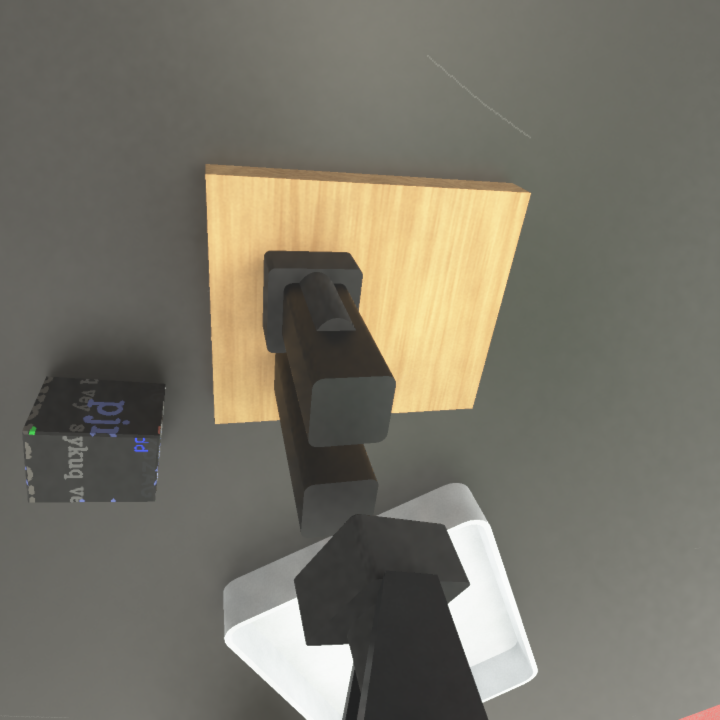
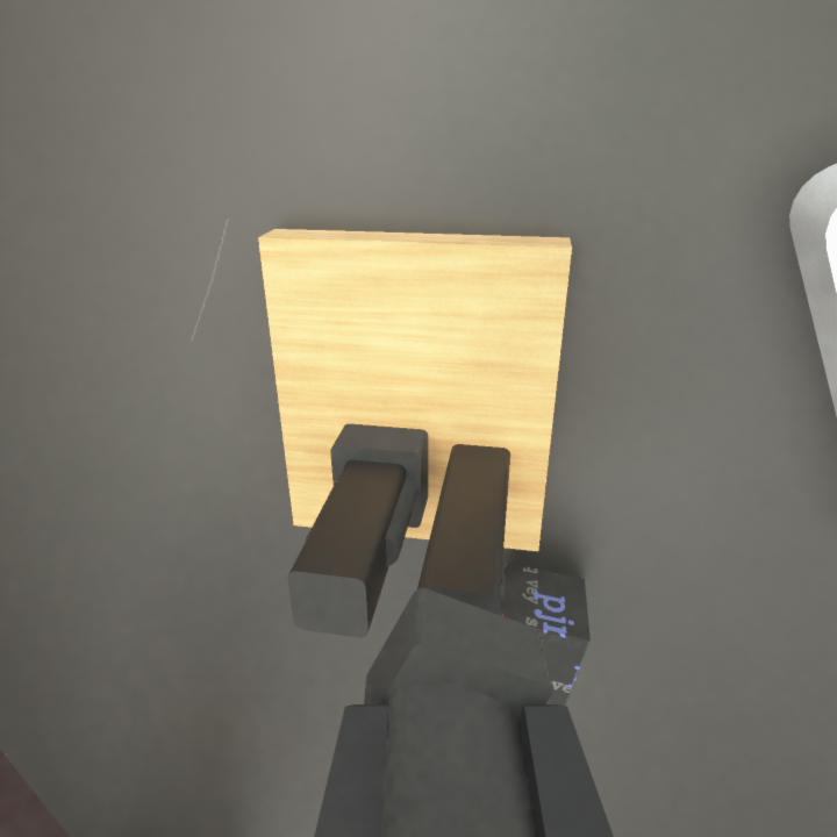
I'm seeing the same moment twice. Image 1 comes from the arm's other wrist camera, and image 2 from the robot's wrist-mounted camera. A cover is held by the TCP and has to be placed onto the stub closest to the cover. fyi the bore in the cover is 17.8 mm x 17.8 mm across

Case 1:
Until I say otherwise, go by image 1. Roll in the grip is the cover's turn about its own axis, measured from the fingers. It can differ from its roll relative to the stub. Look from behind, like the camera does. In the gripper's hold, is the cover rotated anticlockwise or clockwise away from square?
It's rotated clockwise by 24 degrees.
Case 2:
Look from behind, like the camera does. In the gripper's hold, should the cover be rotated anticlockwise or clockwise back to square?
It should be rotated anticlockwise by 24 degrees.
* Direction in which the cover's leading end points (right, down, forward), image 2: [0.00, -0.42, 0.91]
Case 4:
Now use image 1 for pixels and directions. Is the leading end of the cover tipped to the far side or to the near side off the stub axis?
Near side
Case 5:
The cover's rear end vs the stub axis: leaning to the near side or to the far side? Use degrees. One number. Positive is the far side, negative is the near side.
+10
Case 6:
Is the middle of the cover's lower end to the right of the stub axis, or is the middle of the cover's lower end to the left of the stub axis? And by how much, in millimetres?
4 mm right
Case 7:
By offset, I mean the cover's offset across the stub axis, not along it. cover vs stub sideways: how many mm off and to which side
4 mm, right
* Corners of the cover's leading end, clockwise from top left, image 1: [353, 512], [448, 523], [383, 584], [290, 581]
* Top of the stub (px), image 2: [456, 621]
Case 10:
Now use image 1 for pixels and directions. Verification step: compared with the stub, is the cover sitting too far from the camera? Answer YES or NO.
YES
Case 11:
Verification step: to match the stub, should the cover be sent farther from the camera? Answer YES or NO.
NO
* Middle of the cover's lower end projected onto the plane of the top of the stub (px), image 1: [356, 508]
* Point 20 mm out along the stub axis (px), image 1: [361, 588]
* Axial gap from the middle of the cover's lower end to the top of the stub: 12 mm
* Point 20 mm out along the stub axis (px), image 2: [443, 707]
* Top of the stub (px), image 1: [339, 509]
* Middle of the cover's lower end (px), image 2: [450, 655]
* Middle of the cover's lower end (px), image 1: [369, 552]
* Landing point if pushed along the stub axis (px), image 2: [458, 607]
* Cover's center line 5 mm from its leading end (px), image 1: [377, 575]
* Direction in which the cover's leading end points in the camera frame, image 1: [-0.27, -0.66, 0.70]
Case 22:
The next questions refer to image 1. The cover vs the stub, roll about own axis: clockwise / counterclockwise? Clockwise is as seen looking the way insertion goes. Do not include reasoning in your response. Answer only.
Clockwise
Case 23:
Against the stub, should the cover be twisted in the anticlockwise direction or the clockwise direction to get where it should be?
anticlockwise
